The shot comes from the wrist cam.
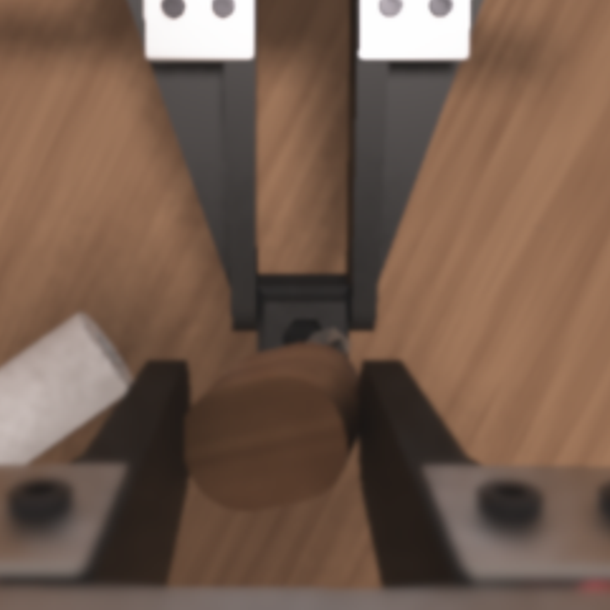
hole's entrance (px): (304,338)
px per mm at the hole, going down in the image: 5.7
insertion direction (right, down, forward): [0.01, -0.18, 0.98]
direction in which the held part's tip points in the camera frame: [0.23, -0.18, 0.96]

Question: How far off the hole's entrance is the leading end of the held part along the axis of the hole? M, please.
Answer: Hard to tell when looking along the axis: probably 0.0000 to 0.0180 m. A look from the side would settle it.
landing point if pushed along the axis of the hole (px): (326,333)

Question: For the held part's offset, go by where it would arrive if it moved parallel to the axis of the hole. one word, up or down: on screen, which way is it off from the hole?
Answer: up

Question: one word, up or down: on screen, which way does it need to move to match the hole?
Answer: down

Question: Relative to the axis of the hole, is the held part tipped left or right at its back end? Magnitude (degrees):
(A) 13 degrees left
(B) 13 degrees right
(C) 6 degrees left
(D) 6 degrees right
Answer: A

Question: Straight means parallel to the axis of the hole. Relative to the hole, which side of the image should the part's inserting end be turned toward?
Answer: Left

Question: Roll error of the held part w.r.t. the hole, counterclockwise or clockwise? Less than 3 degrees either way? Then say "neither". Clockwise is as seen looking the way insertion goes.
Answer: counterclockwise

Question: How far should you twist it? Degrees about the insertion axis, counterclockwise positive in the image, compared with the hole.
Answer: -17
